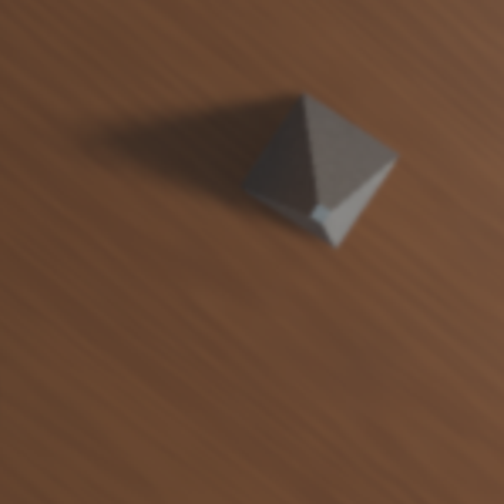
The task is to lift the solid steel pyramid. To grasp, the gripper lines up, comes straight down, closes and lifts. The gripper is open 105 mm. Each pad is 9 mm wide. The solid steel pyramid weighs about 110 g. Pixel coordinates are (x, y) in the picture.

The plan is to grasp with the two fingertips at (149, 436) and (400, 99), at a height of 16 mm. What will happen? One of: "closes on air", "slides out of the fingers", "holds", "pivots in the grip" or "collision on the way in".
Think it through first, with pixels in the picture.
Way in: clear.
The fingers overlap it by 26 mm from their tips.
Width at the pads: 19 mm
Once gripped, the pads press on it about 20° from head-on.
Weight: about 110 g
Center of mass: (319, 181), 3 mm horizontally from the middle of where it's gripped
The pads can hold that.
Answer: holds
